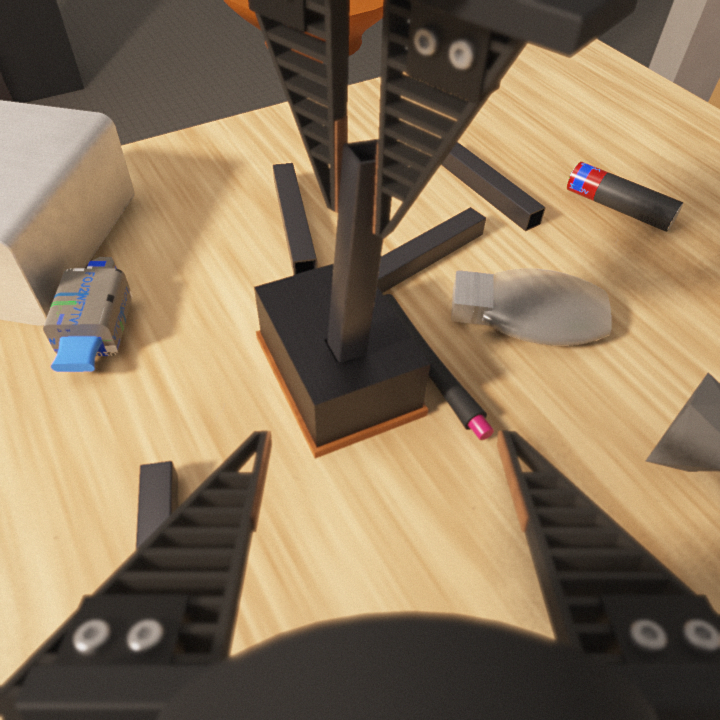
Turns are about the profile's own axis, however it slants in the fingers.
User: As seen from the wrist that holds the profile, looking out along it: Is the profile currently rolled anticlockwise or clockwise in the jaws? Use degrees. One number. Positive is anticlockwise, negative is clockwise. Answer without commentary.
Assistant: -26
